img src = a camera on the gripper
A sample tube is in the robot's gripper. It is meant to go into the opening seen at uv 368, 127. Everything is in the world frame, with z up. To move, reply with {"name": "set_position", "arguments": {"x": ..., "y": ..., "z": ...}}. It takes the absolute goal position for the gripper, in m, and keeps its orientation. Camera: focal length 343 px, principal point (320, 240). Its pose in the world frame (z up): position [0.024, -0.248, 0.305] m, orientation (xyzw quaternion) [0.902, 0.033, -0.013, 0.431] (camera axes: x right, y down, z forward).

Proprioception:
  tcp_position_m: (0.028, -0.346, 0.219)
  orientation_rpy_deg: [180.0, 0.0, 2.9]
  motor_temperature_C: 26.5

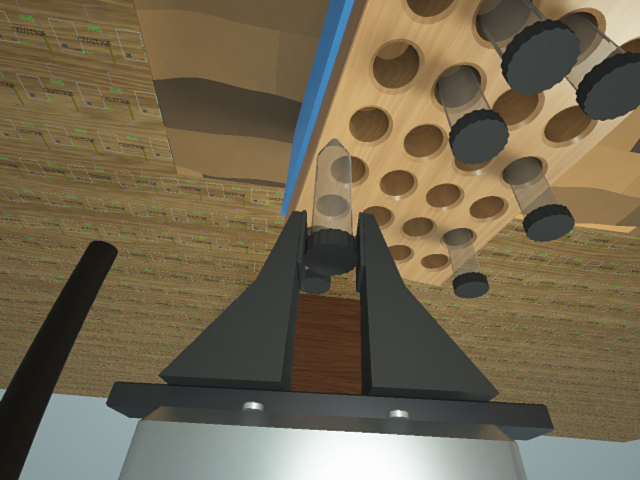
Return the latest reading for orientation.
[180.0, 0.0, 2.9]
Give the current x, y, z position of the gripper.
(0.028, -0.346, 0.219)
